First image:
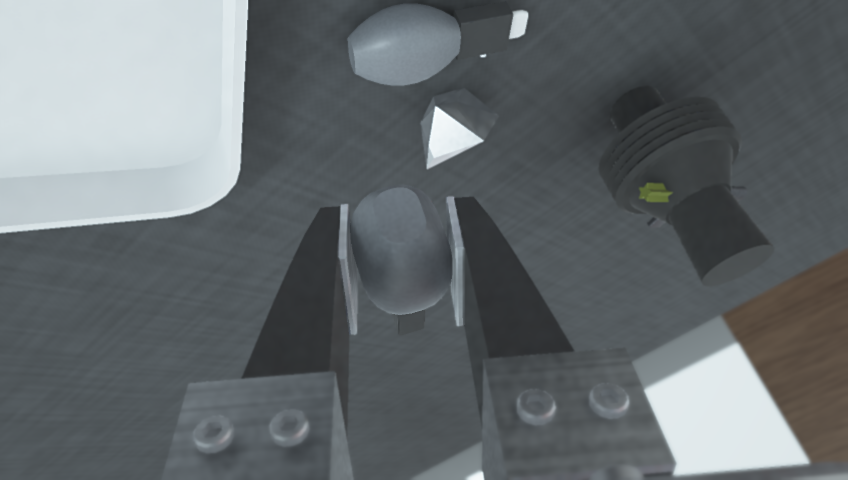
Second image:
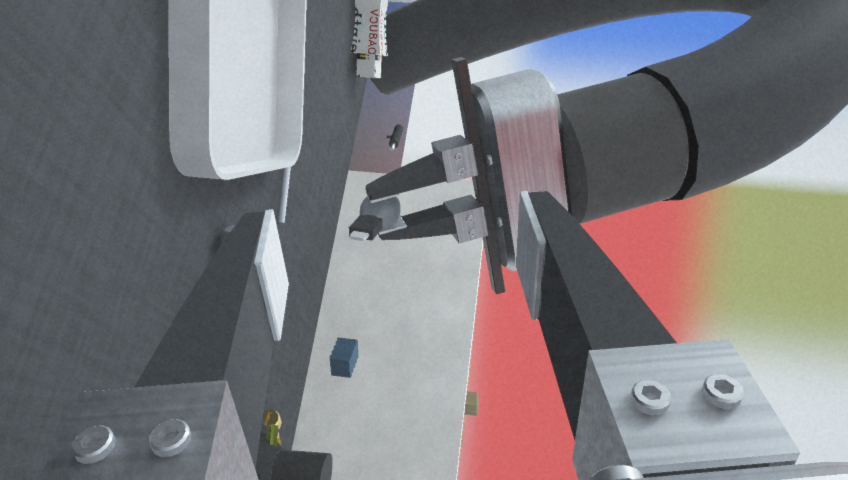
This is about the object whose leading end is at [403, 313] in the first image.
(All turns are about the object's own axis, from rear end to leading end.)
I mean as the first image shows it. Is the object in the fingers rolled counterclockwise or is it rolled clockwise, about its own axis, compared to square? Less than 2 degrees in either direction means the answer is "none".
Counterclockwise

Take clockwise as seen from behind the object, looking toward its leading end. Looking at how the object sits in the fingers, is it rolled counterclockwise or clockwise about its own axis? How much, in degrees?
Counterclockwise, 13 degrees

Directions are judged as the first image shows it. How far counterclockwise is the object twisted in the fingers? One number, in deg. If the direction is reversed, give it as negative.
+13

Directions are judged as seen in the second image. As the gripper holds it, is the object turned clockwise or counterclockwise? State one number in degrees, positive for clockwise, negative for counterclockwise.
+13

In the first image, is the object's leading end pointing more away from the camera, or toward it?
Away
